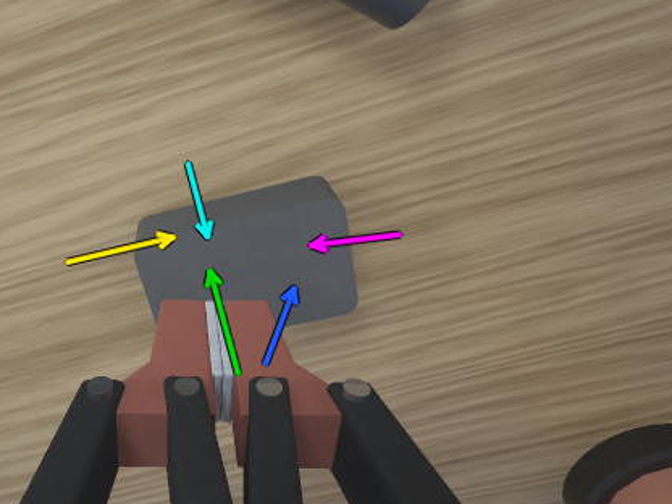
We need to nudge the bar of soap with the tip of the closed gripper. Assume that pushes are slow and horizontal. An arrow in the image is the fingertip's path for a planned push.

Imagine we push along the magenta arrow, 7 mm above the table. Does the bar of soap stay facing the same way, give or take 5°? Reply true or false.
true
